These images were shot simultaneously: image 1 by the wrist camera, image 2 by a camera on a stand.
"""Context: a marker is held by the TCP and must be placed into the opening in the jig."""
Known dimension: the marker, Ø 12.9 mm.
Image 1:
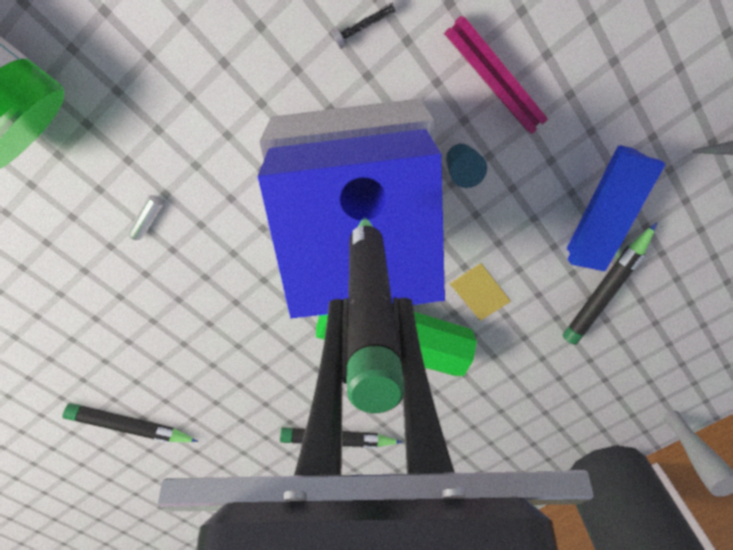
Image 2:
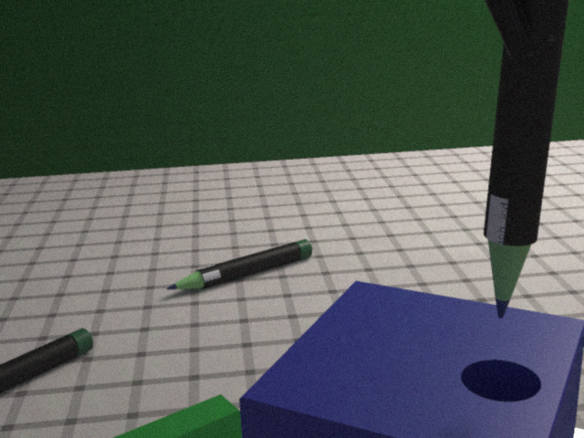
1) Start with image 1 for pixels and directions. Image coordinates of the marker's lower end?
[364, 218]
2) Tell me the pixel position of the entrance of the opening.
[362, 199]
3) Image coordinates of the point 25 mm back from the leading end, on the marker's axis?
[366, 244]
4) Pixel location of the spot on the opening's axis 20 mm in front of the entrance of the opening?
[365, 218]
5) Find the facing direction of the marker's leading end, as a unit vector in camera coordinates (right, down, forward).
[-0.03, -0.48, 0.88]
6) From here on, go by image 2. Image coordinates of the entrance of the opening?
[500, 379]
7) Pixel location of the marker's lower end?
[500, 317]
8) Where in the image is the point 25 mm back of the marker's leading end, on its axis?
[511, 226]
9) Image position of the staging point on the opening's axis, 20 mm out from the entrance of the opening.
[504, 312]
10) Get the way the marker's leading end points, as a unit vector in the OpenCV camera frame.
[-0.01, 0.94, 0.35]
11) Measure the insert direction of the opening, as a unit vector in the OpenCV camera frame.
[0.04, 0.94, 0.34]
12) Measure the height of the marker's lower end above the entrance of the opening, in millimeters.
18 mm
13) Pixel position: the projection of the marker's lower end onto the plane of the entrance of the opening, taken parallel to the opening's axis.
[496, 378]
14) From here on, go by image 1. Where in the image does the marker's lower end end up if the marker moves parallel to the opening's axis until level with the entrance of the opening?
[363, 201]
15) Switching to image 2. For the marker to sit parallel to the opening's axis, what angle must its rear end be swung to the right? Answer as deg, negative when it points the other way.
-3
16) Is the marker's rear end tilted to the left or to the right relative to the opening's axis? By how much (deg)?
Right, 3 degrees
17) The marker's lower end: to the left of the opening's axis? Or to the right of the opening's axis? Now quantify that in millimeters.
Left, 1 mm
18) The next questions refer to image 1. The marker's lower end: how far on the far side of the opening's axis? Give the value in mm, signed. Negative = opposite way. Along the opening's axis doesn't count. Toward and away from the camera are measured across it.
1
